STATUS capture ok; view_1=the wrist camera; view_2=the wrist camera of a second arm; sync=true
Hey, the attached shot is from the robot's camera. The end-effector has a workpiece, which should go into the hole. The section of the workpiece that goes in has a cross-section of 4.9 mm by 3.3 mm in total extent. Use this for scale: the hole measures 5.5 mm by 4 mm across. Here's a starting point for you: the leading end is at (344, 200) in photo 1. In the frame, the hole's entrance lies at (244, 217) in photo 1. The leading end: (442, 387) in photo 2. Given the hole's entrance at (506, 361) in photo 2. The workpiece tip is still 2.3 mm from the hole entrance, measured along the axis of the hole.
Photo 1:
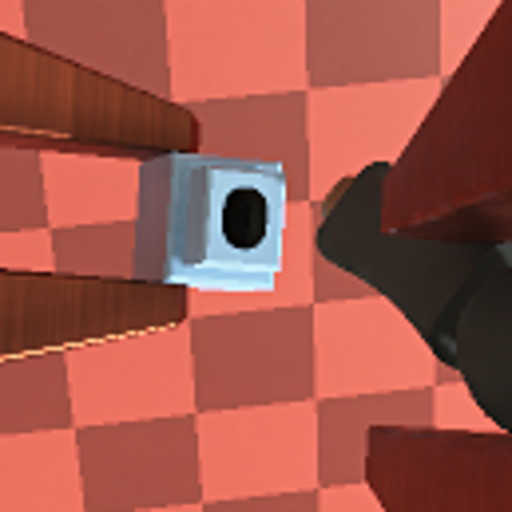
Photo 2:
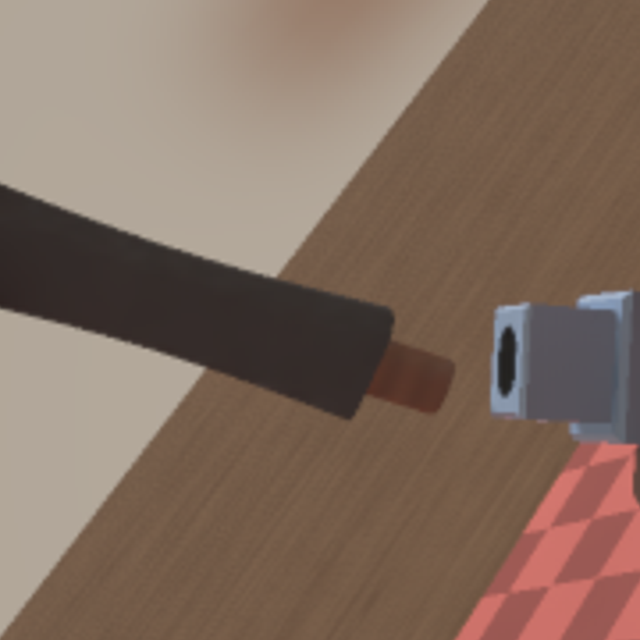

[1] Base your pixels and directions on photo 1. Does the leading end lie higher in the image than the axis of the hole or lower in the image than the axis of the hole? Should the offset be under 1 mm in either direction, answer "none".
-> none
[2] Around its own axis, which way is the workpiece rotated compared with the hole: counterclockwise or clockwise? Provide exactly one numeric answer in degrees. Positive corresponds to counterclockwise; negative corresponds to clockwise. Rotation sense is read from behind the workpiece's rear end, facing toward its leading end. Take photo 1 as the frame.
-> -30
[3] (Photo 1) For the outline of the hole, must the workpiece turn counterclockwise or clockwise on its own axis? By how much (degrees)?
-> 30 degrees counterclockwise
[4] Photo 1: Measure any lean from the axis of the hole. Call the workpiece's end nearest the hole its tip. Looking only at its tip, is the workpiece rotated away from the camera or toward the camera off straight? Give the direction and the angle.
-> Away from the camera, 5°
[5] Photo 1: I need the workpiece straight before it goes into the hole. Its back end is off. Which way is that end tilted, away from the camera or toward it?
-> Toward the camera.
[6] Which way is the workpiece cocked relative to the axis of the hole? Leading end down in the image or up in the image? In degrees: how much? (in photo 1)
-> 12 degrees up
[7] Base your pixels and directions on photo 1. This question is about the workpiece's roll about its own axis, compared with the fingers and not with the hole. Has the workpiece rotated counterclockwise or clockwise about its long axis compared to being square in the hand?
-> Clockwise
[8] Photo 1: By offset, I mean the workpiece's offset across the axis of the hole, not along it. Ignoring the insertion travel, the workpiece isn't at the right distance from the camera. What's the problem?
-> It's too far from the camera.
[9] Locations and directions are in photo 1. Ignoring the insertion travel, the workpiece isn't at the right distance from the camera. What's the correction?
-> Bring it closer to the camera.
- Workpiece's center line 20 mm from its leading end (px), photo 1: (405, 246)
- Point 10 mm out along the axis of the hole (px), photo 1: (274, 213)
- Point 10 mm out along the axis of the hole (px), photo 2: (380, 352)
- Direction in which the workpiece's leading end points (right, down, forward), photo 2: [0.87, 0.28, 0.40]
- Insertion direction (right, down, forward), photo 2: [0.92, 0.05, 0.39]
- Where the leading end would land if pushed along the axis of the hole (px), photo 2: (470, 389)
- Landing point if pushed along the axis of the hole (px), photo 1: (336, 202)
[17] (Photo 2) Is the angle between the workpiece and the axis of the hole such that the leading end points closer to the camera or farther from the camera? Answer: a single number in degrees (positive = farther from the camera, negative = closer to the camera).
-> 1
